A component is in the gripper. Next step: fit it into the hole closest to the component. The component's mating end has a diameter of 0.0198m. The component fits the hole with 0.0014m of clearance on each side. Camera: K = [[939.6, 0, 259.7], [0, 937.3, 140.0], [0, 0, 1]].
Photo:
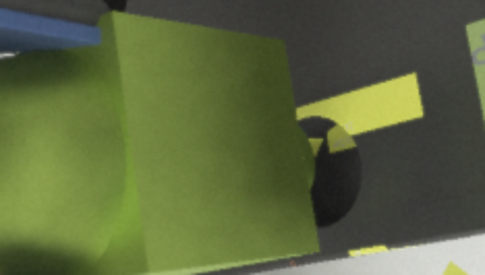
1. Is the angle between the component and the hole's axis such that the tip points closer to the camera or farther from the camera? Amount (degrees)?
0°

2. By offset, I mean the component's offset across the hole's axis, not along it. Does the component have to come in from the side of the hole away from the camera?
Yes

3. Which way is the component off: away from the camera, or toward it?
away

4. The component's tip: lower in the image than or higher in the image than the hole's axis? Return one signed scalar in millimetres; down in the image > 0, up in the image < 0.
-1.2

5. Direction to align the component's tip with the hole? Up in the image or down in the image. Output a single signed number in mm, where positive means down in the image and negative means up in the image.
1.2
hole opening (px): (312, 171)
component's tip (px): (275, 165)
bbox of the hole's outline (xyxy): [269, 116, 360, 227]
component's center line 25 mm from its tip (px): (186, 166)
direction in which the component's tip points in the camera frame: [0.62, 0.02, 0.78]
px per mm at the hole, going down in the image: 4.9
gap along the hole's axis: 10.9 mm
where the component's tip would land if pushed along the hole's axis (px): (308, 165)
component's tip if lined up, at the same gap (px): (279, 171)
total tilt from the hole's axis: 0°
